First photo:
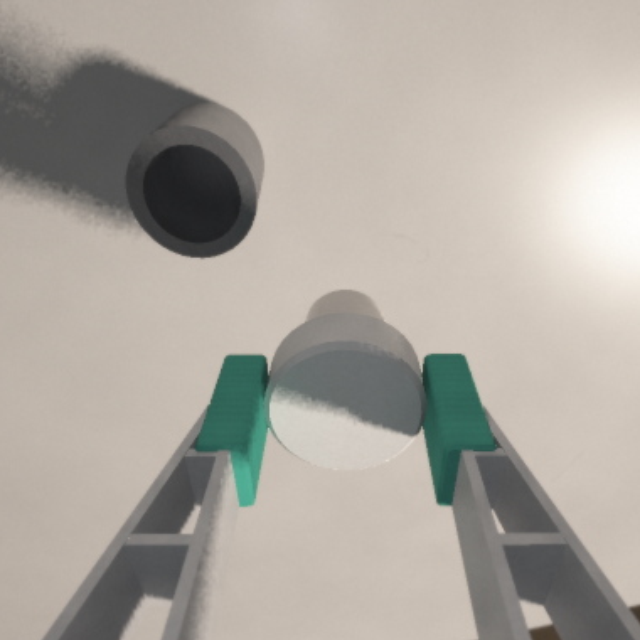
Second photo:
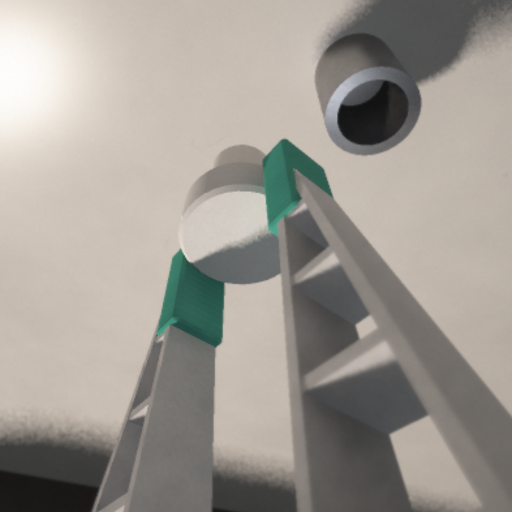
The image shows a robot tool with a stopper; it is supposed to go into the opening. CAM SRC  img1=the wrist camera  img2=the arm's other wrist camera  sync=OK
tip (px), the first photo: (345, 326)
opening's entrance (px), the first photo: (192, 196)
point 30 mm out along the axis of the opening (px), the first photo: (163, 248)
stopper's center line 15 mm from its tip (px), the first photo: (345, 365)
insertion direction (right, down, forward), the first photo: [-0.07, -0.59, 0.80]
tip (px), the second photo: (241, 173)
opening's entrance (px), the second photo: (372, 114)
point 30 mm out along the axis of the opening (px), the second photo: (399, 170)
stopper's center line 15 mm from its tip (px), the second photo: (241, 203)
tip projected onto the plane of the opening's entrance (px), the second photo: (243, 142)
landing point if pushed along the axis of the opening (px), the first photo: (339, 291)
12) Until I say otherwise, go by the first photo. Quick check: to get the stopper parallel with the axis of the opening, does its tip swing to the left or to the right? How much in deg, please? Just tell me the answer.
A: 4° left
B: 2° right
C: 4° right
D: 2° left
A
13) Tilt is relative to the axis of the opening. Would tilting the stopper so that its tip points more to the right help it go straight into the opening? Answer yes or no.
no
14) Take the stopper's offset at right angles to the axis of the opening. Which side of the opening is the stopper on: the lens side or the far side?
the far side
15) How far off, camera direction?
16.2 mm too far from the camera.
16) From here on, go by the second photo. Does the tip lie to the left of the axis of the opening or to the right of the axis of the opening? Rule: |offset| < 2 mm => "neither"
left
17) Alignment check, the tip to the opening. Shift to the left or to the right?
right
